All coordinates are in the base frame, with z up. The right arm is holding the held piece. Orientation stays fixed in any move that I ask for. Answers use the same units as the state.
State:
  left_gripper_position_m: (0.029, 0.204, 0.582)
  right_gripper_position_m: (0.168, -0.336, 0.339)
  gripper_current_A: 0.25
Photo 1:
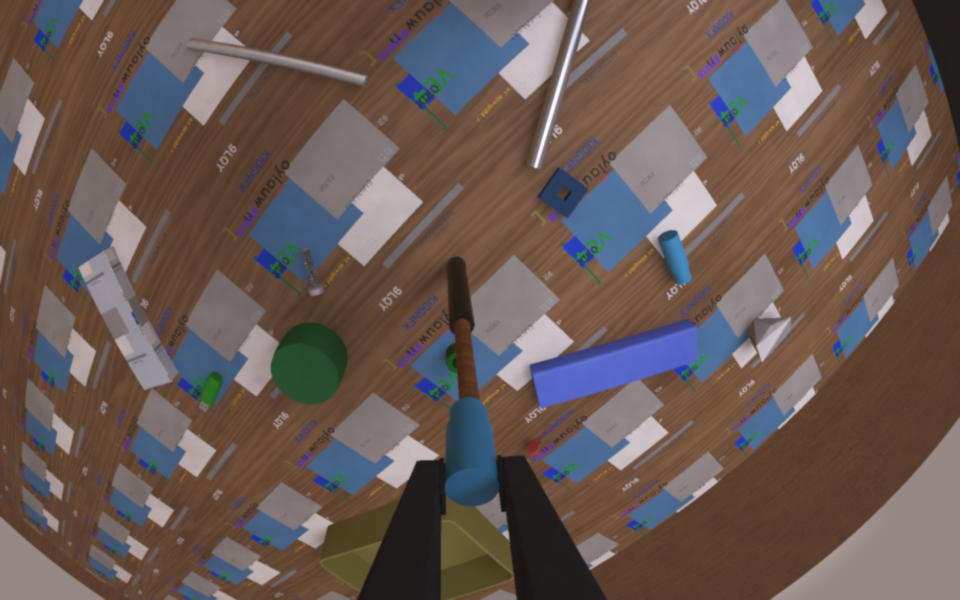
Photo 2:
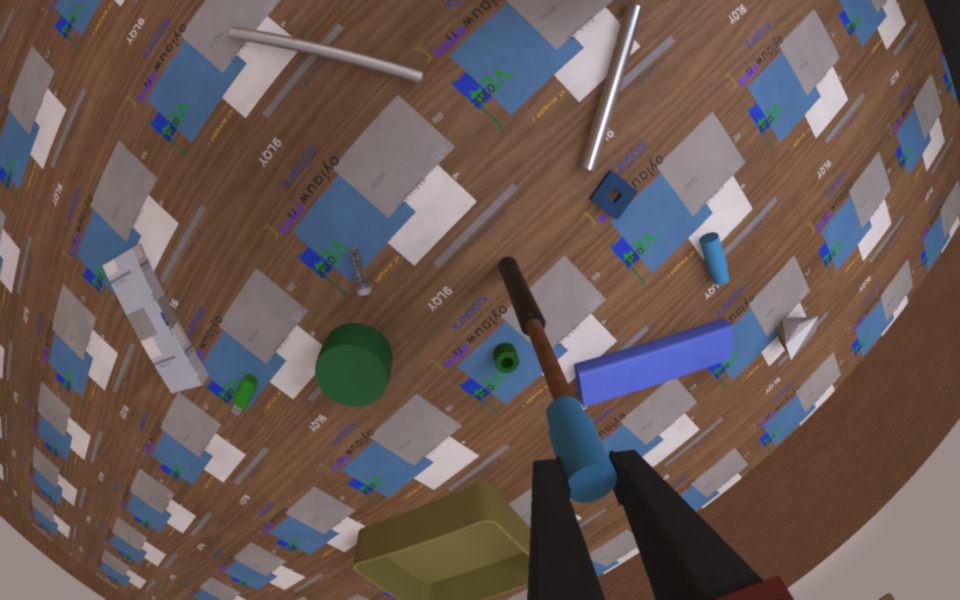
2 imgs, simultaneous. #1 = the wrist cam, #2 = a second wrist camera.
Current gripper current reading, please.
0.25 A

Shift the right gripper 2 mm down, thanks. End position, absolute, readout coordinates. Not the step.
(0.168, -0.336, 0.337)
